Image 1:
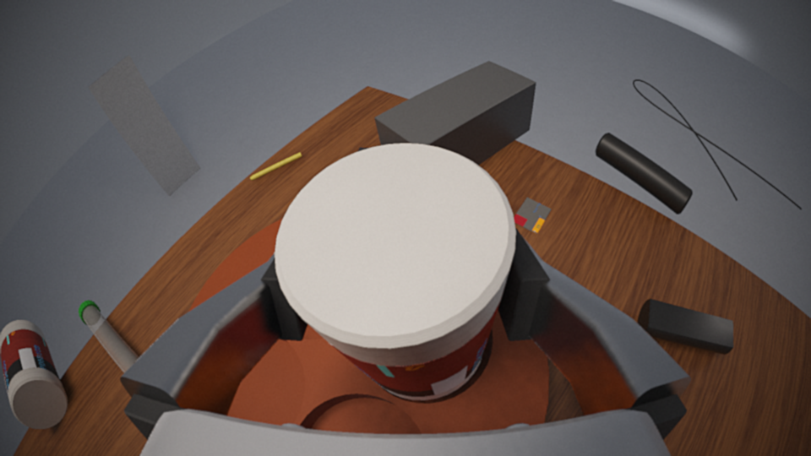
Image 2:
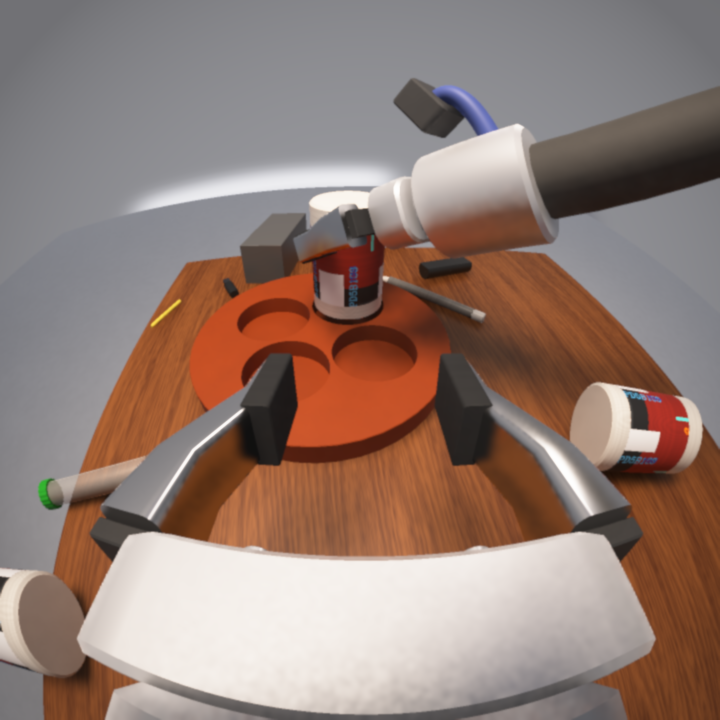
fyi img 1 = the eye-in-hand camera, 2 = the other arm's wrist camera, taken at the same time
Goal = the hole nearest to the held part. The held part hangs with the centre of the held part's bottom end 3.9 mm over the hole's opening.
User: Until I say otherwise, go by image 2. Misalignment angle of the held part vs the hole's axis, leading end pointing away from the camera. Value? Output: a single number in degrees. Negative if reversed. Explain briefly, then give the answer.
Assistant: Leading end at (347, 301)
50 mm back along its center line: (348, 253)
If it were straight, that would be at (348, 253)
The difference has a component of 0.0 px farther from the camera
At about 0.46 px/mm, that's 0.0 / 0.46 = 0.0 mm
Its top leans asin(0.0 / 50) = 0° that way
Answer: 0
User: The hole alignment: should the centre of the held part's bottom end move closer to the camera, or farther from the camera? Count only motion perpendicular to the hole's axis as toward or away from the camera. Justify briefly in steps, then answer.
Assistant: Image 2: leading end at (347, 301), hole at (347, 303)
Image 1: leading end at (421, 339), hole at (426, 337)
Let g be the gap along the axis, d the offset away from image 2's camera, and s the offset to the right in image 2
s ≈ 0.0 mm
In image 2 it looks 1.9 mm out along the axis: 0.84 g + 0.54 d = 1.9
In image 1 it looks -2.2 mm across the axis (right is positive): 0.84 d + 0.54 s = -2.2
Solving: g = 3.9 mm, d = -2.6 mm
Answer: Farther
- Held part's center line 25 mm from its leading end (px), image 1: (417, 322)
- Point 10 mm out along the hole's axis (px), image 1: (424, 331)
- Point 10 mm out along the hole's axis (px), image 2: (347, 294)
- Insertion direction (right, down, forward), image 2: [-0.03, 0.75, 0.66]
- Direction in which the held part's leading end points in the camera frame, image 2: [-0.03, 0.75, 0.66]
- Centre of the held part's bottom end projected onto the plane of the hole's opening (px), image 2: (347, 305)
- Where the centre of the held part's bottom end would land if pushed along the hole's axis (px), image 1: (422, 341)
